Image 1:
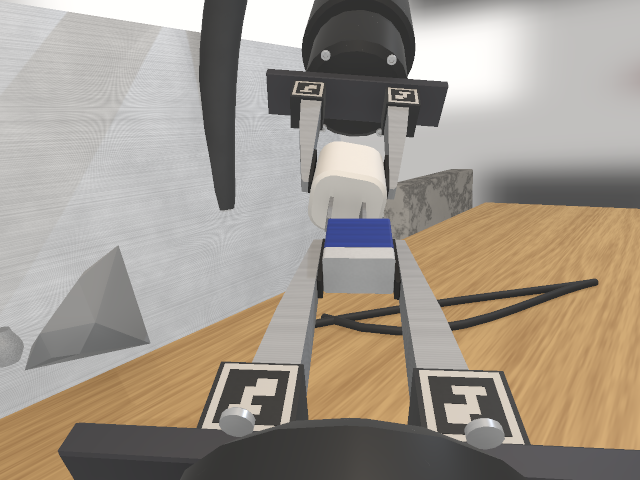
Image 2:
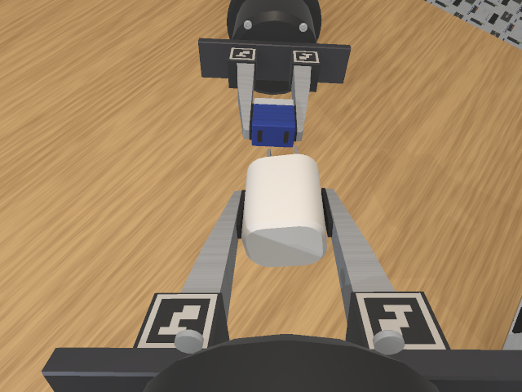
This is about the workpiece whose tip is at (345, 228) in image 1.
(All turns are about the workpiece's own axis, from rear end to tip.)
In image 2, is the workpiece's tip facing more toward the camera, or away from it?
away
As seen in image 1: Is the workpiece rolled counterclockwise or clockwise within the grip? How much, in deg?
clockwise, 6°
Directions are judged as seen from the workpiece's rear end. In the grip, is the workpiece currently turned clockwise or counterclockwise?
counterclockwise
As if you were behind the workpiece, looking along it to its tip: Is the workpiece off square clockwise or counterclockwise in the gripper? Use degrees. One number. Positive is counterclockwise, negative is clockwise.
6
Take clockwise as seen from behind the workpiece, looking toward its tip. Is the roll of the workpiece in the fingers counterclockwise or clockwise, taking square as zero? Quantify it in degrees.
counterclockwise, 6°
